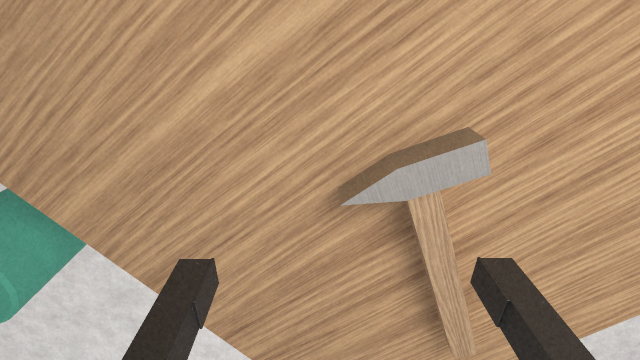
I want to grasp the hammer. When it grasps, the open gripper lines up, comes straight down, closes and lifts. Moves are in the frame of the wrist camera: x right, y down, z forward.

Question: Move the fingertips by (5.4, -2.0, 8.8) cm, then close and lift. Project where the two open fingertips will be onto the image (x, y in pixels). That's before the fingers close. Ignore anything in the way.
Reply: (351, 196) and (491, 196)

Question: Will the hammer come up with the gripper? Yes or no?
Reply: No

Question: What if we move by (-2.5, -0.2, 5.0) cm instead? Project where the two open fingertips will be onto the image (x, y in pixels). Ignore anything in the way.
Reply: (200, 238) and (375, 237)

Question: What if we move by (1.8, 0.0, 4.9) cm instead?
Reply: (287, 241) and (461, 241)
